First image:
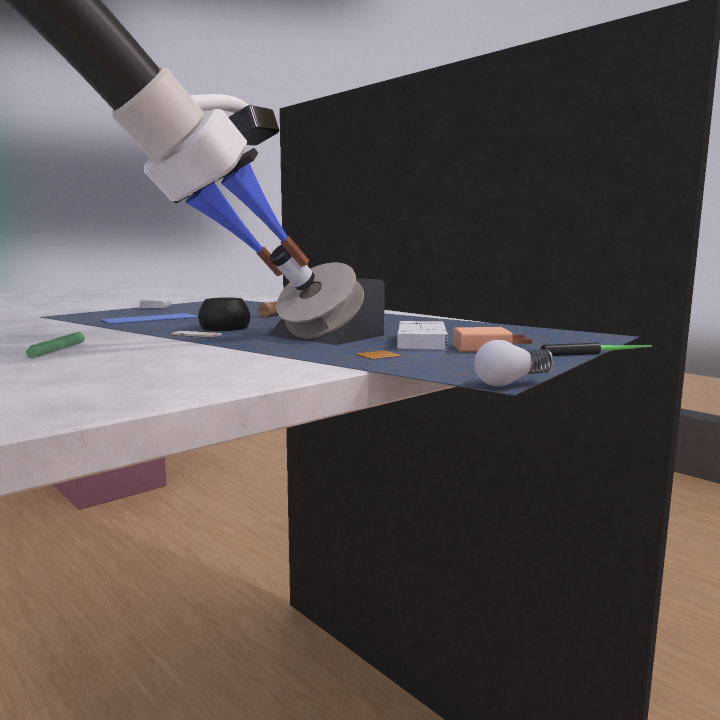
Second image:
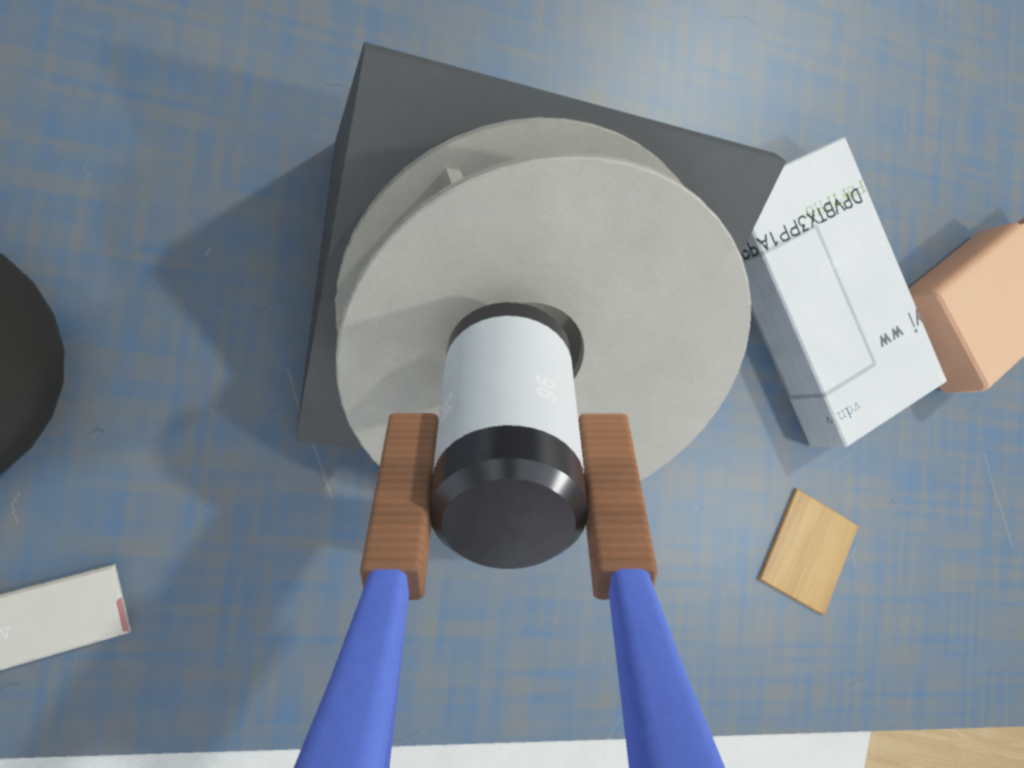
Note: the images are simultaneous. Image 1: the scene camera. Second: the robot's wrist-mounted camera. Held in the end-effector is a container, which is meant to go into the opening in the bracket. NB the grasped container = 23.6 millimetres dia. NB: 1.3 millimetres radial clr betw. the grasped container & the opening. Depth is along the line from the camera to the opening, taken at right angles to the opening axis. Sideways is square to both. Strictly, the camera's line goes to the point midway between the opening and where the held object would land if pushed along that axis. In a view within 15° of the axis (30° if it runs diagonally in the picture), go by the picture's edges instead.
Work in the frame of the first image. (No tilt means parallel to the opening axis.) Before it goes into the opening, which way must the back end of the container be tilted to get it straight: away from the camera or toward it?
The back end must be tilted 4° toward the camera.
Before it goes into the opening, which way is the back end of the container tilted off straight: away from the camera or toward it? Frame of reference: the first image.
The back end is tilted 4° away from the camera.
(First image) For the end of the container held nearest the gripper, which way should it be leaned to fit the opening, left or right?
right
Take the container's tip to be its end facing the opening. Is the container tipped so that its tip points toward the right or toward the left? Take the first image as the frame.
Its tip points toward the right.
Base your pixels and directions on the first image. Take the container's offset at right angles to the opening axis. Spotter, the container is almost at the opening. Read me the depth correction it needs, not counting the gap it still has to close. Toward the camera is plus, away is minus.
+7.1 mm
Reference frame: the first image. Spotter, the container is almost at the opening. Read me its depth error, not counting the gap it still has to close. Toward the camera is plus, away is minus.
-7.1 mm
